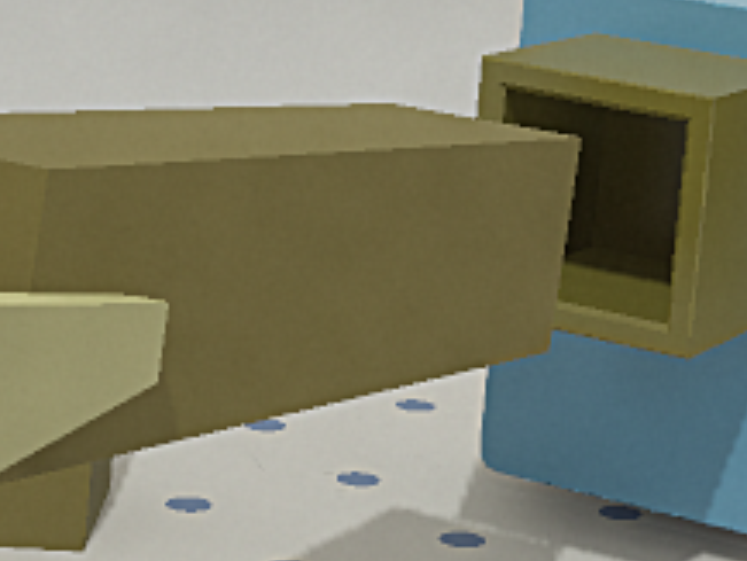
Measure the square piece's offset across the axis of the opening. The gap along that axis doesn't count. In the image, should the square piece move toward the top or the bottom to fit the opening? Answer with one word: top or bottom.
bottom
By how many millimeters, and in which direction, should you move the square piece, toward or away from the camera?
3.6 mm toward the camera
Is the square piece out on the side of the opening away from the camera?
Yes
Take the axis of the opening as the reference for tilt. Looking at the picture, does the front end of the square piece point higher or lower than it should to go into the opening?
lower
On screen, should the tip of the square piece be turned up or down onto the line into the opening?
up
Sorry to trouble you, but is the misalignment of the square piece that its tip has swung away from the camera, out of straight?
Yes
